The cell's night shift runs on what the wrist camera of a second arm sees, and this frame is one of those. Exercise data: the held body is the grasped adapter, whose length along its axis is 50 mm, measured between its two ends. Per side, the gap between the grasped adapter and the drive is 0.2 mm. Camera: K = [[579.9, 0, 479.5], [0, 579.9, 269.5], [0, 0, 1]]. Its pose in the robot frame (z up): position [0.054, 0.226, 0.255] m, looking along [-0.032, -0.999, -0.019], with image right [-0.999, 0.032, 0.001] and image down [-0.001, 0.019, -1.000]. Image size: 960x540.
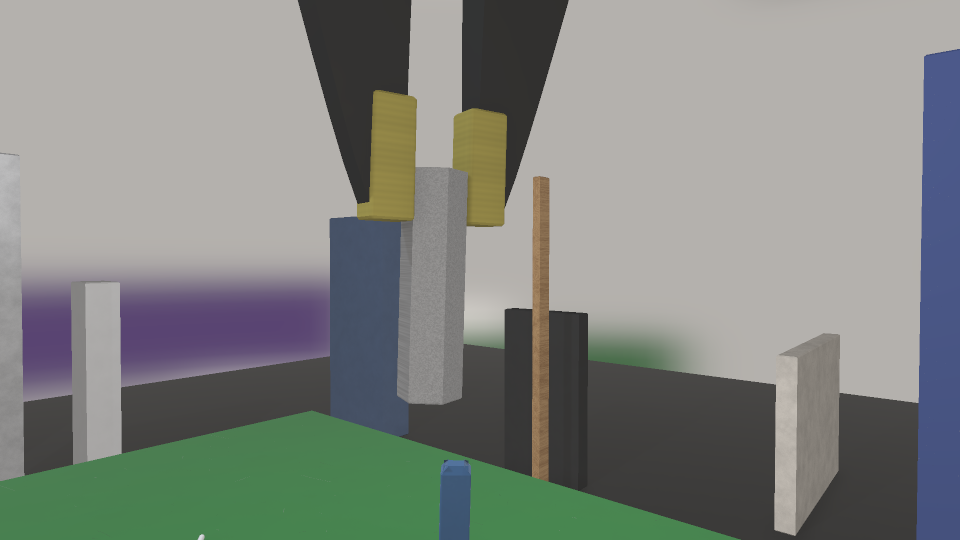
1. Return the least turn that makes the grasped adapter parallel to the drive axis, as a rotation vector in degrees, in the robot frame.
[0, 0, 0]

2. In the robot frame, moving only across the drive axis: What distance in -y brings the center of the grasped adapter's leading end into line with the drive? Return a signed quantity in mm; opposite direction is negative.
-6

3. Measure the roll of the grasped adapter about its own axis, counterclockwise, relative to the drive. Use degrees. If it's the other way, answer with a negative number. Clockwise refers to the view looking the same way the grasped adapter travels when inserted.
26

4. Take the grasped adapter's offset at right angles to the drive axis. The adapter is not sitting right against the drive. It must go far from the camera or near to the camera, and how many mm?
Near to the camera, by 6 mm.

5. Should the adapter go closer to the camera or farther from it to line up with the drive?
Closer

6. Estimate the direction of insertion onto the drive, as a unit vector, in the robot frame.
[0.03, 0.00, -1.00]
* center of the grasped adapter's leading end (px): [429, 397]
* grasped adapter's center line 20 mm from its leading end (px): [431, 307]
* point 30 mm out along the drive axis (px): [459, 321]
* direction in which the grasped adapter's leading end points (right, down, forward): [-0.03, 1.00, 0.01]
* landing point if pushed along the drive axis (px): [427, 453]
